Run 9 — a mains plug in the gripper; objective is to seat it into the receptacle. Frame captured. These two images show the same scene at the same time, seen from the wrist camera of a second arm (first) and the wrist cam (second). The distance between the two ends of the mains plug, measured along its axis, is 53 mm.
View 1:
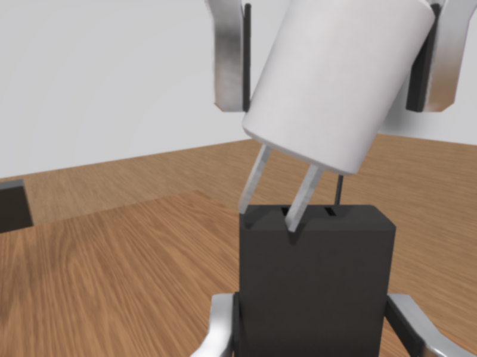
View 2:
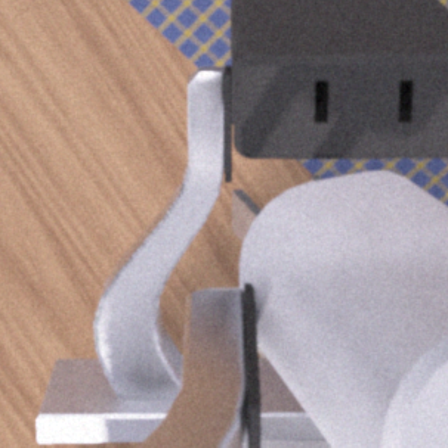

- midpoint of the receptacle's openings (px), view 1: [307, 211]
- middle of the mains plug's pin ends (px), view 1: [264, 217]
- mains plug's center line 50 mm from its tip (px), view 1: [359, 9]
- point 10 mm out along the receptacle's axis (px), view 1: [309, 177]
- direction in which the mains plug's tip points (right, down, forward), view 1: [-0.37, 0.89, 0.25]
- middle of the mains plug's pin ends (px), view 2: [274, 201]
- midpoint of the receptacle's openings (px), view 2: [363, 101]
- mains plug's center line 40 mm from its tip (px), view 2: [432, 353]
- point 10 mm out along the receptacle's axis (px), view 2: [375, 125]
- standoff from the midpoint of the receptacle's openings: 0.39 cm
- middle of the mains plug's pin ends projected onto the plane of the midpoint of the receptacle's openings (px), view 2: [273, 189]
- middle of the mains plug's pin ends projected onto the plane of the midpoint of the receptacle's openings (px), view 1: [264, 232]
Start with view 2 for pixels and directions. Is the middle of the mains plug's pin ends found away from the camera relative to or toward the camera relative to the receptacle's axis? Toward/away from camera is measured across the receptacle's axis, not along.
away
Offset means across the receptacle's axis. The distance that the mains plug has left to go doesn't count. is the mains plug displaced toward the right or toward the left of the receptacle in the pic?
toward the left
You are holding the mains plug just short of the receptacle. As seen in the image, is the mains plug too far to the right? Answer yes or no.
No
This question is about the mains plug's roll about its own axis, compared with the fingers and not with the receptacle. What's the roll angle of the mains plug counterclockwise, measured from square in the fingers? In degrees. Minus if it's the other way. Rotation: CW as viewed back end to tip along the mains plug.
0.0
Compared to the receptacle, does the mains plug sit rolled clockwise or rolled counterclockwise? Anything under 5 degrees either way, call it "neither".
neither
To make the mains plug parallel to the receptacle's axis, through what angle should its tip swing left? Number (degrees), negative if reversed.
-21.0
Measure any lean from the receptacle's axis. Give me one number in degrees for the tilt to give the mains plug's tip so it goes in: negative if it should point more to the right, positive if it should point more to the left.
-21.0°
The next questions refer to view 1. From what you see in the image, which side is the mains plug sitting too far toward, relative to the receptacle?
The left
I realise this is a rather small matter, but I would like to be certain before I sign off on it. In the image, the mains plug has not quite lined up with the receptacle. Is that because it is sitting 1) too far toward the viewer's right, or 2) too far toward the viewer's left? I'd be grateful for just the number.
2
